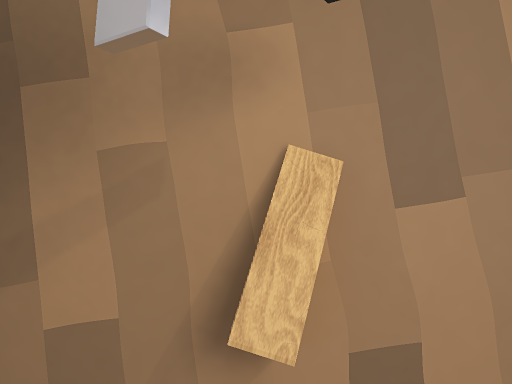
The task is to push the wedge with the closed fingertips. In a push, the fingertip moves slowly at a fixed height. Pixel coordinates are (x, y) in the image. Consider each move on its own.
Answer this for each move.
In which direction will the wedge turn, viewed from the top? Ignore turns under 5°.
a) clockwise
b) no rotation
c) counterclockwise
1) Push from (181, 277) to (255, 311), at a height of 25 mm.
c
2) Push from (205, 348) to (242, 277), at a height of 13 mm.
b
